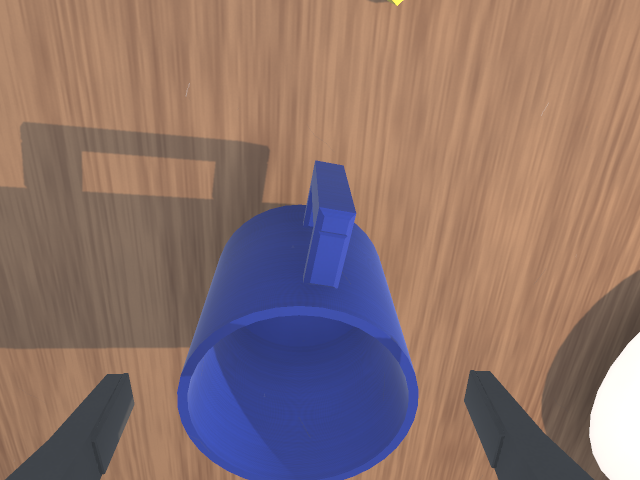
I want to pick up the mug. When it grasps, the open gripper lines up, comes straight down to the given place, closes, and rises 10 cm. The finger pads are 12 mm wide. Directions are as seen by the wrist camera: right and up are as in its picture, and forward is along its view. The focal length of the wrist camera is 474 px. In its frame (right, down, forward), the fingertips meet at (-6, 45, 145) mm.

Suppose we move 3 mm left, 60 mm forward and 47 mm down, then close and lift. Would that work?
No

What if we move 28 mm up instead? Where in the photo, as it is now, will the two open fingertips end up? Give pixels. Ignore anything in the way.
(131, 296) and (466, 296)

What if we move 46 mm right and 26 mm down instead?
(285, 473) and (615, 467)

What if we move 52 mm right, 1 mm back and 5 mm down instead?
(305, 405) and (637, 402)
